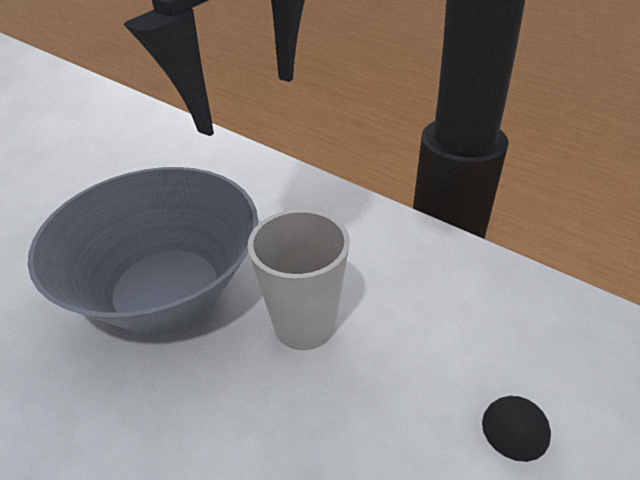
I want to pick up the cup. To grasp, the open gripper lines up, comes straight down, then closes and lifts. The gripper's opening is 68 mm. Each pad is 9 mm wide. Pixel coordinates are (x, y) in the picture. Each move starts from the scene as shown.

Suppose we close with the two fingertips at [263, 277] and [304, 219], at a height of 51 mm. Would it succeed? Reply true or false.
false

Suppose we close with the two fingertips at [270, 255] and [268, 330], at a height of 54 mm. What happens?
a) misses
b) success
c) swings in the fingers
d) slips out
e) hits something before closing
e

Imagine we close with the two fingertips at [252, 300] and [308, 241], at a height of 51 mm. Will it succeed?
Yes.

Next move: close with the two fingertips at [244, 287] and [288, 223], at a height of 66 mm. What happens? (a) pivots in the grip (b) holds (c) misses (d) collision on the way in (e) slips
e

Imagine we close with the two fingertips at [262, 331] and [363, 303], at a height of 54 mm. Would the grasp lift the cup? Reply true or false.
false

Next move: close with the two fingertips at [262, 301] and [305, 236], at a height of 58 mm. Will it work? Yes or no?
Yes
